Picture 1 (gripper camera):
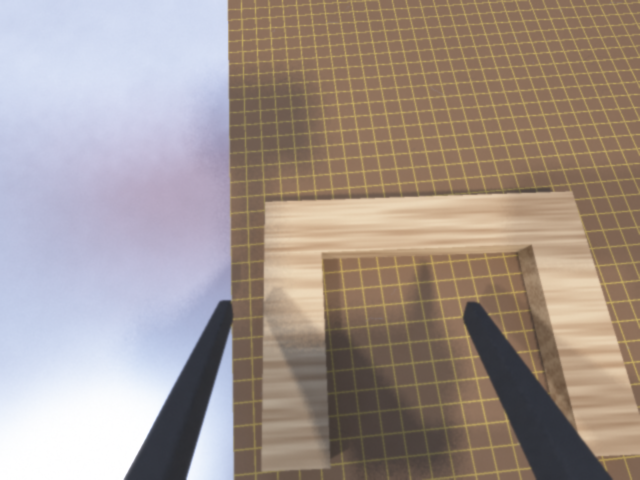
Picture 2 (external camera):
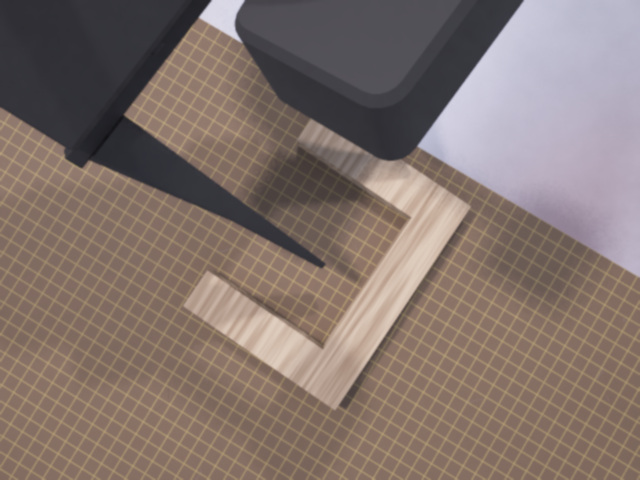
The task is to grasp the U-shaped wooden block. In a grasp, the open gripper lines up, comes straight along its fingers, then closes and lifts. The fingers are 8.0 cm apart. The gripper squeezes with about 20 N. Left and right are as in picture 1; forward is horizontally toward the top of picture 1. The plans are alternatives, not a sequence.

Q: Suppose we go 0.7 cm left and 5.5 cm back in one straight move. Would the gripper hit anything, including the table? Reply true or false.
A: false

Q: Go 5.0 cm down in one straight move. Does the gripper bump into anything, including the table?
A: Yes.

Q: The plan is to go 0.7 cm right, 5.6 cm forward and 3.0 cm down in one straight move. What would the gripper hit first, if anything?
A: The U-shaped wooden block

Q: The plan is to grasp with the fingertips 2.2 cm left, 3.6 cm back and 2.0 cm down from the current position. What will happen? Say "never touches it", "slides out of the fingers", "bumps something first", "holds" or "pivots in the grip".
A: holds

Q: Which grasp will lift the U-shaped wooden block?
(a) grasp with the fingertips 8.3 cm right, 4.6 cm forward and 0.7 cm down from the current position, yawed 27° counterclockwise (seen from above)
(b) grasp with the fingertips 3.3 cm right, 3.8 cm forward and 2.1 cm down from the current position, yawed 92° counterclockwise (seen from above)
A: (b)

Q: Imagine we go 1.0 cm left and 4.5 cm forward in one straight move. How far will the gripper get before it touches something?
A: All the way
